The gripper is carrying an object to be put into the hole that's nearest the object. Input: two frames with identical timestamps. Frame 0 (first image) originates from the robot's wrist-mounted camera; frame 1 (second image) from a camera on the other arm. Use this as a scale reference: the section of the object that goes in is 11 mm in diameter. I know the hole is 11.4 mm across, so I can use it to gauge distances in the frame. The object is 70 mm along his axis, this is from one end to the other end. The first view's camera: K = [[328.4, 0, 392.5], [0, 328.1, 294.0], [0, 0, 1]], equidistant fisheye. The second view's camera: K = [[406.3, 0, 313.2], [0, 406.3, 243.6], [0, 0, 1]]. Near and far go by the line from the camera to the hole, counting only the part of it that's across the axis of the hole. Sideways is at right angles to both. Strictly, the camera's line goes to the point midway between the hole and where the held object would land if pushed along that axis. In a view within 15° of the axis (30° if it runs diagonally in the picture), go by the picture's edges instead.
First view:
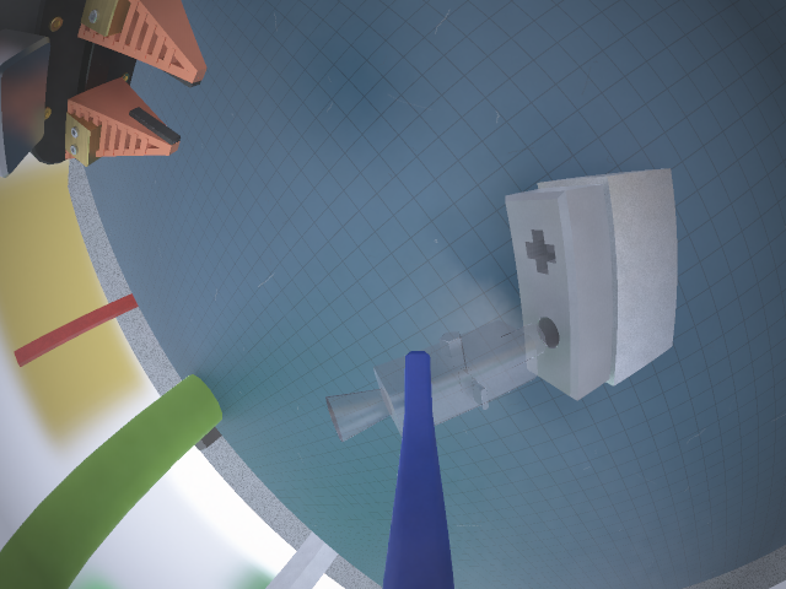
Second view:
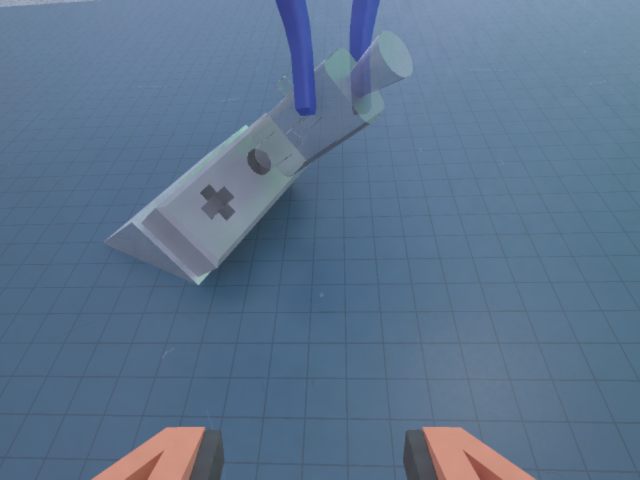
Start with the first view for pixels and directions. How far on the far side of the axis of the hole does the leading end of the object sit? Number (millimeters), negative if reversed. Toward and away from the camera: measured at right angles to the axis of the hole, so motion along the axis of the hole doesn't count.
0.0
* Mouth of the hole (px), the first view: (547, 332)
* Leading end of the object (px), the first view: (536, 338)
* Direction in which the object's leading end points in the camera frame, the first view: [0.93, -0.30, 0.20]
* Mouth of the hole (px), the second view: (259, 161)
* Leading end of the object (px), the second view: (266, 156)
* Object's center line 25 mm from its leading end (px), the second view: (301, 128)
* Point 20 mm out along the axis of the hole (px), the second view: (285, 141)
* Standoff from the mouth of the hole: 5.3 mm
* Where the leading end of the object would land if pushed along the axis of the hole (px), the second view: (259, 161)
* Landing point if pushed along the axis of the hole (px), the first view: (547, 332)
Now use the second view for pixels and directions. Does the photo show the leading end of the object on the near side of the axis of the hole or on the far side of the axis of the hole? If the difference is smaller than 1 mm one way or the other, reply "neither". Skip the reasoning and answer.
neither
